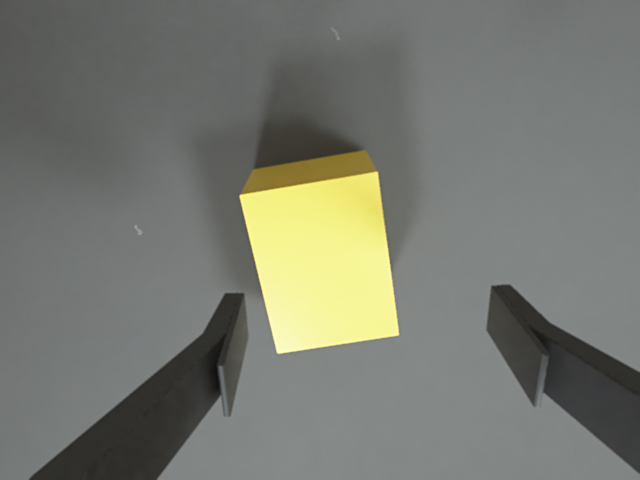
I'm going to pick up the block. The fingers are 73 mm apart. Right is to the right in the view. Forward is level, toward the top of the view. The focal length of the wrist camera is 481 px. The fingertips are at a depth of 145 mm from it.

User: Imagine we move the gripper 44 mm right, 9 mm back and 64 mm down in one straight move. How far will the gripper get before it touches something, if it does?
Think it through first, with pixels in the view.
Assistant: Path of the gripper's tip: (367, 311) to (452, 254)
Height above the table: 79 mm to 16 mm
After 48 mm, a finger hits the block at (328, 292).
Answer: About 48 mm

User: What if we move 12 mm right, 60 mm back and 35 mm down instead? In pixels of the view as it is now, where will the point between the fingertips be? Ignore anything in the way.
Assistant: (382, 395)

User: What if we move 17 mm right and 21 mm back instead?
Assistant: (419, 368)

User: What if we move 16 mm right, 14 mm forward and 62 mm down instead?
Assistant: (392, 204)

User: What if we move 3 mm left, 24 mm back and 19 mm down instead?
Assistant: (351, 342)

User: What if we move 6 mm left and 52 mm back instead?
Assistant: (344, 444)

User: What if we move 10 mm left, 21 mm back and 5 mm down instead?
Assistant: (332, 361)

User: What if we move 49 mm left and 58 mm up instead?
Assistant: (137, 467)

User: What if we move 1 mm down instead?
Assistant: (367, 310)
